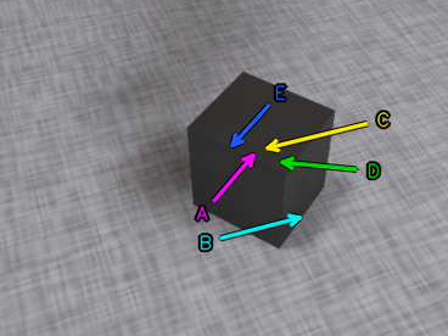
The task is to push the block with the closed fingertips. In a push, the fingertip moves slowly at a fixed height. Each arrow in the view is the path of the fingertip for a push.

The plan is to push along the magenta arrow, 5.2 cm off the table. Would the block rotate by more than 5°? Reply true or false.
false
